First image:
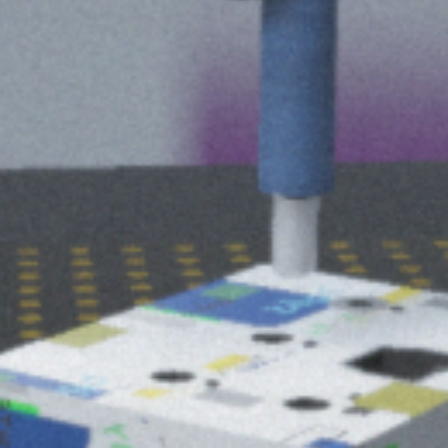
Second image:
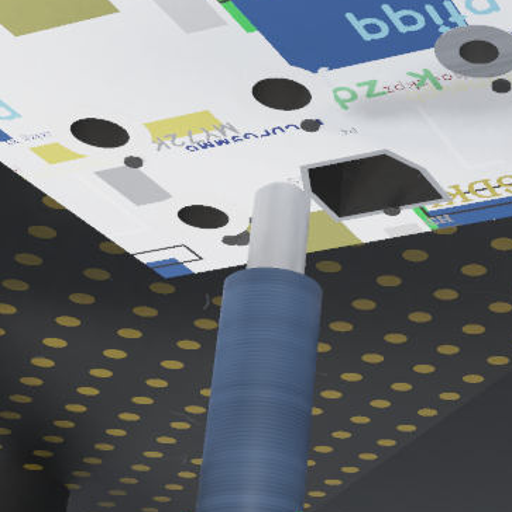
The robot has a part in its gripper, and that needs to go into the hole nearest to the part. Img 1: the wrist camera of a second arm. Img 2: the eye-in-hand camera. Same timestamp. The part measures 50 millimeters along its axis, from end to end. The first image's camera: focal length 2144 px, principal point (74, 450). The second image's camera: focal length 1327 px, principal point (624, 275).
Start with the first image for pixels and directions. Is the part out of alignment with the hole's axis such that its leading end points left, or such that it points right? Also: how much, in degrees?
0 degrees
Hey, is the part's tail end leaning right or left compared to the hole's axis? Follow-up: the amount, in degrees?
0 degrees
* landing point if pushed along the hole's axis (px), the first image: (292, 345)
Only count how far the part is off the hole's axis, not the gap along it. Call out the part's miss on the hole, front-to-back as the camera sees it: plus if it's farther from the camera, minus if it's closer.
-3 mm
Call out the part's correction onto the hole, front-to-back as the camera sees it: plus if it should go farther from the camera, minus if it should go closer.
+3 mm
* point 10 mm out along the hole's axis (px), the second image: (272, 178)
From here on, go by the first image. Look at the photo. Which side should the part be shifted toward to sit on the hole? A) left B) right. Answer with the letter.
A
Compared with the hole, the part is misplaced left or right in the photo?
Right
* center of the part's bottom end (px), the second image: (283, 191)
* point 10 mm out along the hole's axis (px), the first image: (273, 261)
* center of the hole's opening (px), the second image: (281, 94)
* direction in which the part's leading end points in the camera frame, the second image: [-0.03, -0.89, 0.45]
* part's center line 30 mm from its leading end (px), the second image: (253, 476)
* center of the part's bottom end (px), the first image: (294, 275)
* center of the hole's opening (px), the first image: (271, 338)
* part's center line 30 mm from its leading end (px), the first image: (299, 32)
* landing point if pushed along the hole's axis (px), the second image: (291, 116)
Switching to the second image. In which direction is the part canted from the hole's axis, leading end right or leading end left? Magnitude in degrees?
0 degrees
